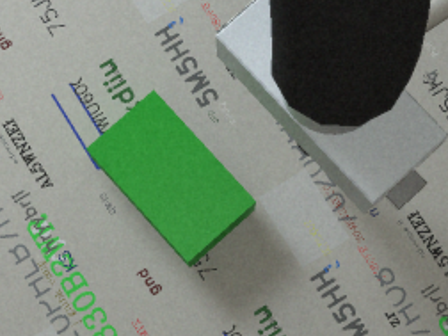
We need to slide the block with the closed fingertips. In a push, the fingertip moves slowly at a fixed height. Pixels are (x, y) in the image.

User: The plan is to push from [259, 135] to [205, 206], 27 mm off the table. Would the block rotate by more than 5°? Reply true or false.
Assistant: true
